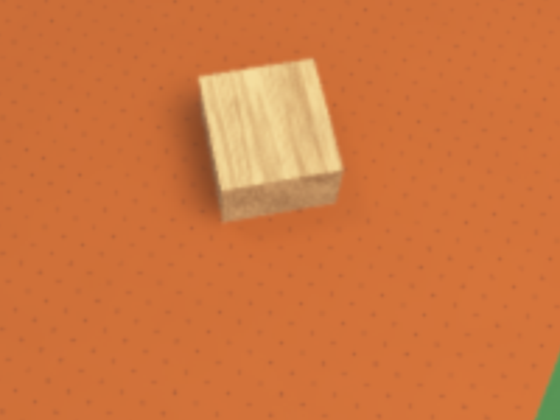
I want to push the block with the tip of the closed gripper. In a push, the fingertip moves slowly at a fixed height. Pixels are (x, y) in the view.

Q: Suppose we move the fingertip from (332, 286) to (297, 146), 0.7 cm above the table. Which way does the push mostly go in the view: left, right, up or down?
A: up

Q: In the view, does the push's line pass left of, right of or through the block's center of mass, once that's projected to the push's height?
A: Right of it

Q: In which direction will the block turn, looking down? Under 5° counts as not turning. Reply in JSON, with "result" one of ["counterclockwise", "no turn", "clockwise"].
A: {"result": "counterclockwise"}
